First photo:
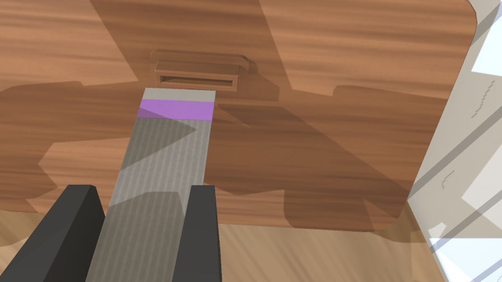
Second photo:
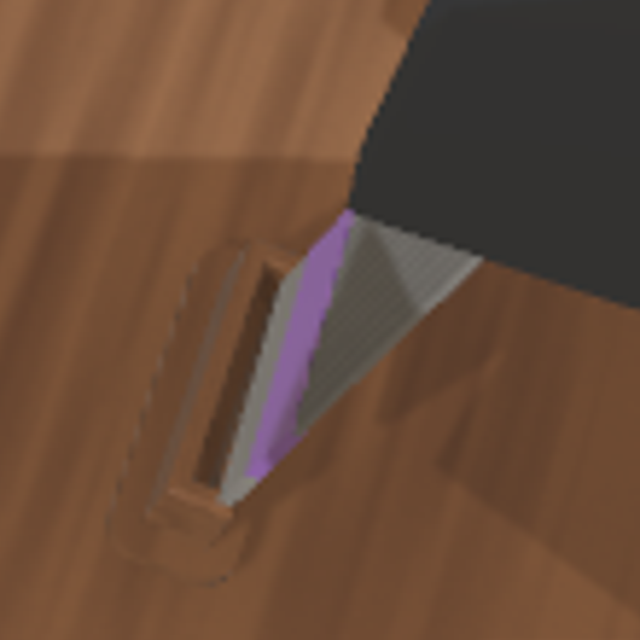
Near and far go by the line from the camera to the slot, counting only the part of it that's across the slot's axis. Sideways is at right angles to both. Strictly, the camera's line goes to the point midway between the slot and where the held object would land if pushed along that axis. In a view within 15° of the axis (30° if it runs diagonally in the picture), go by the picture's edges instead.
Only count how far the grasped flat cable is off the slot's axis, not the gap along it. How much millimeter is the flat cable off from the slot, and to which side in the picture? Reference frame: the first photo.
3 mm to the left
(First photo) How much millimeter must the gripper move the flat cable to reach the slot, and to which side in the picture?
3 mm to the right
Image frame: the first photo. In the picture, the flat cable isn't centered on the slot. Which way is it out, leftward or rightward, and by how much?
Leftward, 3 mm
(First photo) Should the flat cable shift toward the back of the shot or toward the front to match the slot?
Toward the front
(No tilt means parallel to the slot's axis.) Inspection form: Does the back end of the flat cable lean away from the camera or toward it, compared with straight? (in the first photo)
The back end leans 4° away from the camera.
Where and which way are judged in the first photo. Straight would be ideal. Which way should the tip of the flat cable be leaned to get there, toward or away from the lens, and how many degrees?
Away from the lens, 4°
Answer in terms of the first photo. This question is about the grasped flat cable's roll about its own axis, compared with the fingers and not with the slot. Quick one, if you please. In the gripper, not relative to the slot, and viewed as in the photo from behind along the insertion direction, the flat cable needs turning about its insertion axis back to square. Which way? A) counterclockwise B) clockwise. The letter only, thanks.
A
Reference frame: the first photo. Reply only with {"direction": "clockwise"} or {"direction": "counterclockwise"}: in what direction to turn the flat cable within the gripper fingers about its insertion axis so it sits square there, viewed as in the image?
{"direction": "counterclockwise"}
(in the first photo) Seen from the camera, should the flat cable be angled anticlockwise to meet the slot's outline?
No
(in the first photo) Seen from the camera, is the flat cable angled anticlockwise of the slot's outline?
Yes
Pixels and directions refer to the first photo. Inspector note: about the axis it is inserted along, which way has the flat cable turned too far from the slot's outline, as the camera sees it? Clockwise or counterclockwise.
counterclockwise
